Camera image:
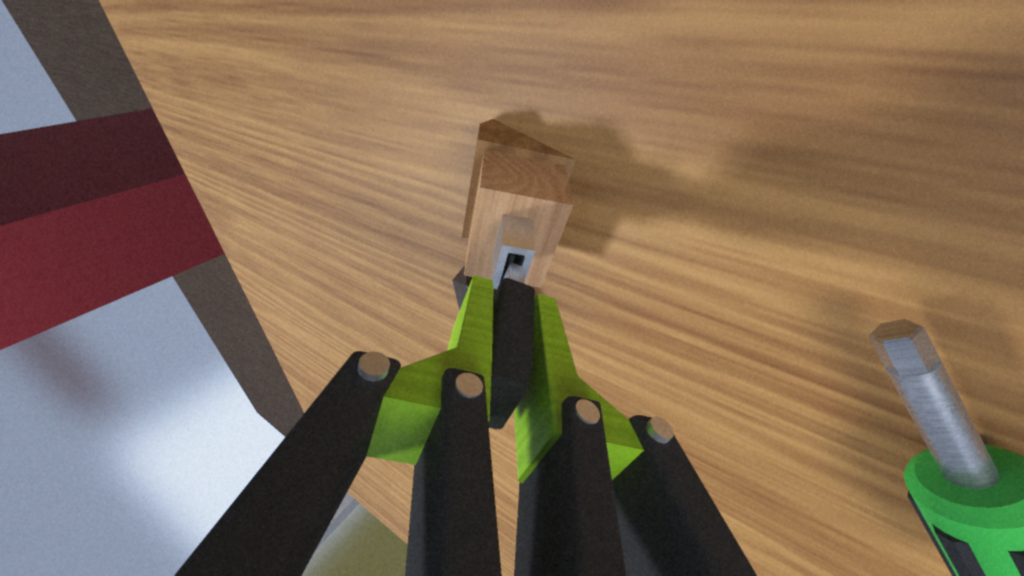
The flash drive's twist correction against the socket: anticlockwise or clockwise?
The twist correction is anticlockwise.
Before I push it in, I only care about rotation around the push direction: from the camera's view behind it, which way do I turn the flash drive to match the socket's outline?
Counterclockwise
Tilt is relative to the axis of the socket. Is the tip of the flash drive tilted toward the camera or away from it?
away
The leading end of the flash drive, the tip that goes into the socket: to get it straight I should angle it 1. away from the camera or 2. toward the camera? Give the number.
2
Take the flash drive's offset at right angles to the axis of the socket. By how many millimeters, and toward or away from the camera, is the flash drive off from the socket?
2 mm away from the camera.
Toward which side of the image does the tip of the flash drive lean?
Right
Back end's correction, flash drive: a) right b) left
a
